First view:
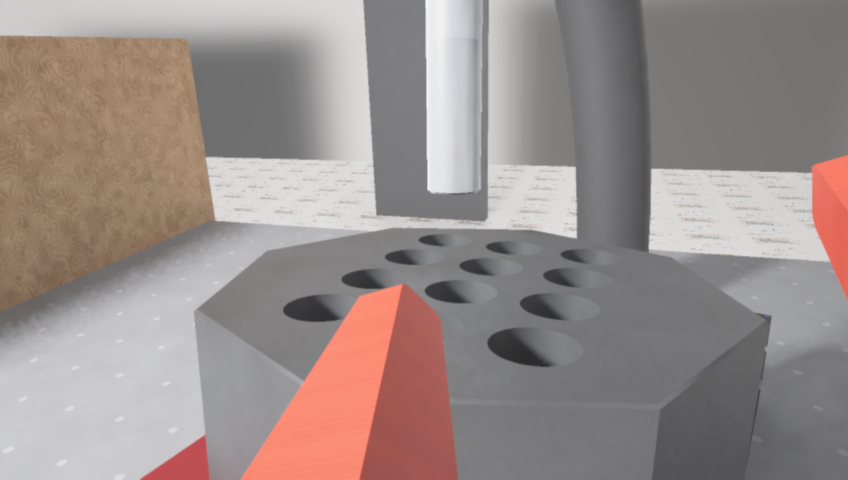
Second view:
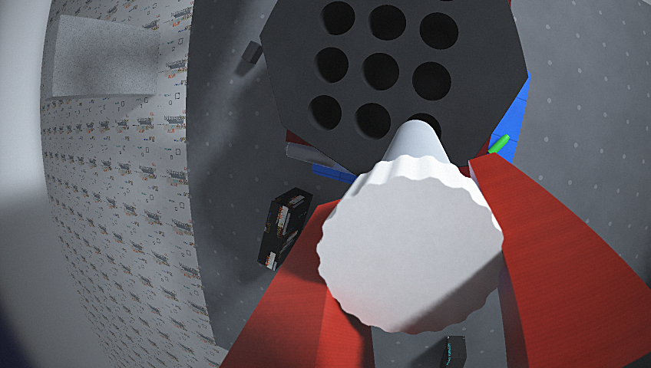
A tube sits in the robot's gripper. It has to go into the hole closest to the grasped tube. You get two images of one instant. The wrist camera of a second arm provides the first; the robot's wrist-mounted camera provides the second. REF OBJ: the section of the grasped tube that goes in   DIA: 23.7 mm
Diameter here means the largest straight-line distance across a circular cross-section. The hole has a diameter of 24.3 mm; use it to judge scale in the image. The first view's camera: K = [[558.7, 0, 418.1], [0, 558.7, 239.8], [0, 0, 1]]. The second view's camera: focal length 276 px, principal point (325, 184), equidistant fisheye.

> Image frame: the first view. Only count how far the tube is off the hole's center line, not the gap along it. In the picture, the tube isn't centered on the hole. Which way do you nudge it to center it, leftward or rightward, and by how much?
Leftward, 3.9 mm
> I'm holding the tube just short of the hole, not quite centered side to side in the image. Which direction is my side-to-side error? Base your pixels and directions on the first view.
Rightward.
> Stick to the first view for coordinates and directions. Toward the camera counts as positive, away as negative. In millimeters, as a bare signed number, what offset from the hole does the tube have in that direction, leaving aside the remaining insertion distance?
-1.4
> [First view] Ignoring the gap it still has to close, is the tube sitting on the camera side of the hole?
No
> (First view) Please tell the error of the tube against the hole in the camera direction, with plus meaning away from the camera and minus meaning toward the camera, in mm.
+1.4 mm
